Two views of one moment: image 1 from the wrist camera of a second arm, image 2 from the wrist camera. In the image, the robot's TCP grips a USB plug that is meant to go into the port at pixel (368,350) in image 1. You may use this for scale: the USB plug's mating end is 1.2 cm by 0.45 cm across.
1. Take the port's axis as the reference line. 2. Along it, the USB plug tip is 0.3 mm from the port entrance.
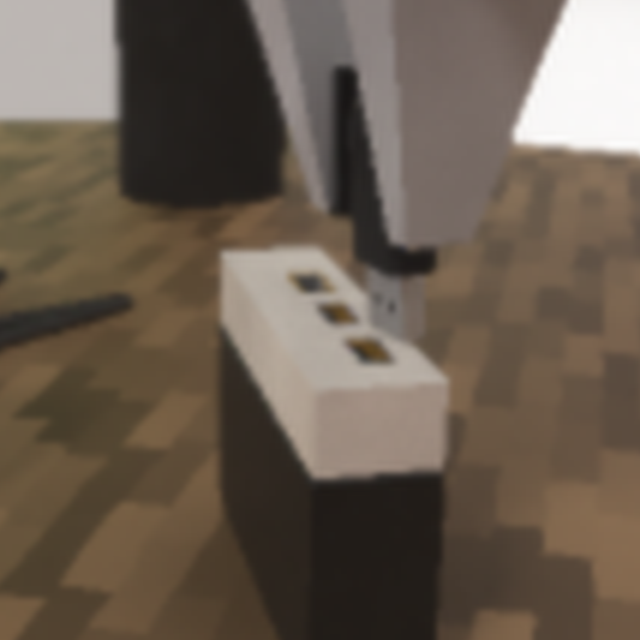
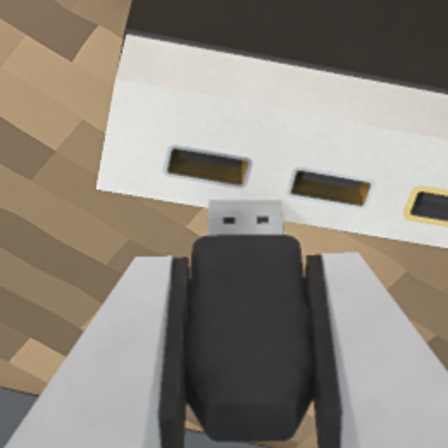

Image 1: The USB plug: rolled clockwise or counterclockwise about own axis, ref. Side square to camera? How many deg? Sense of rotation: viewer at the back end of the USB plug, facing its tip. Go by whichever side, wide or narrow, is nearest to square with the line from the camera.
Hard to tell from this view: probably between 2 degrees counterclockwise and 42 degrees counterclockwise. I'd look again from closer, or from another side.
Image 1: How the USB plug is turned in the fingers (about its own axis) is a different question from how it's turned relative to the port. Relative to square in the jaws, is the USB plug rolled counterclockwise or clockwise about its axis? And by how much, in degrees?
1 degree clockwise
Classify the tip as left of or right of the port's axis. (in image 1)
right
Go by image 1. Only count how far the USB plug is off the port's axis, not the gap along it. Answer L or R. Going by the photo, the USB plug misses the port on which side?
R
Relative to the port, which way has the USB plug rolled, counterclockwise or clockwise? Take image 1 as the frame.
counterclockwise
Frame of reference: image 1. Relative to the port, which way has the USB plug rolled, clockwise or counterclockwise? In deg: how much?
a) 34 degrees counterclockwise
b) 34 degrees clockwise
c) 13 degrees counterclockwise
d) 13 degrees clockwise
c
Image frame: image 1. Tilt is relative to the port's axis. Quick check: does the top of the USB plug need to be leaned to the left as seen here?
No.
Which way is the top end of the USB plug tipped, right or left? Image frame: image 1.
It's tipped left.
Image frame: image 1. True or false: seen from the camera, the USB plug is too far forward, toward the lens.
False
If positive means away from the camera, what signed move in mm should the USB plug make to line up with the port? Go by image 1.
-9.5 mm
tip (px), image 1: [396, 331]
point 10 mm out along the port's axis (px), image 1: [370, 292]
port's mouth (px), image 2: [207, 167]
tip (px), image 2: [245, 210]
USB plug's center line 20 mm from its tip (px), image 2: [247, 294]
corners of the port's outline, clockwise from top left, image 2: [171, 147], [249, 161], [242, 186], [166, 173]
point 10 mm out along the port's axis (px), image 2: [205, 207]
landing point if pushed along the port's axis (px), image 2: [245, 209]
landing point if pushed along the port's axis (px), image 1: [396, 333]
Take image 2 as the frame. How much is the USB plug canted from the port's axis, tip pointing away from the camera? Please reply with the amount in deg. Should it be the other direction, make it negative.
4
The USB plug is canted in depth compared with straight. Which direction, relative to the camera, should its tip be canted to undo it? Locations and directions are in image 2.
Toward the camera
